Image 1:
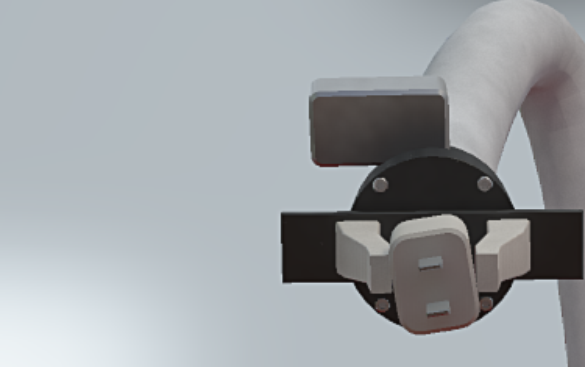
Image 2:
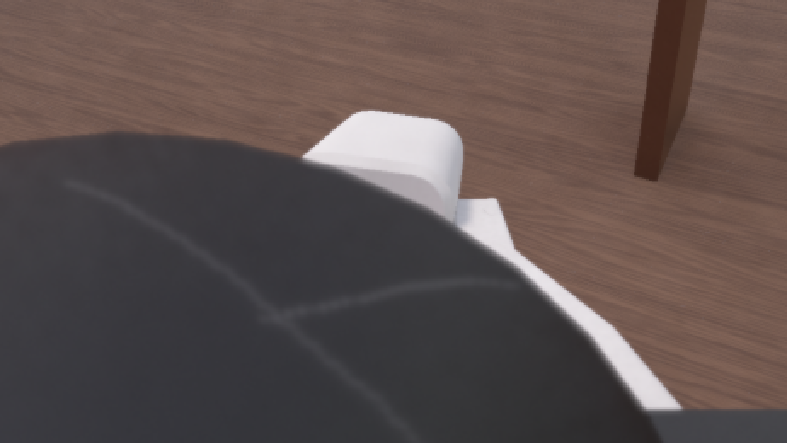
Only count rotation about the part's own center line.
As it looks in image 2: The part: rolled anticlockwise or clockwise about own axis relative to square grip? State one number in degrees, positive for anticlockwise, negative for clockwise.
-9
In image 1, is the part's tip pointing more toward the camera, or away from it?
Toward
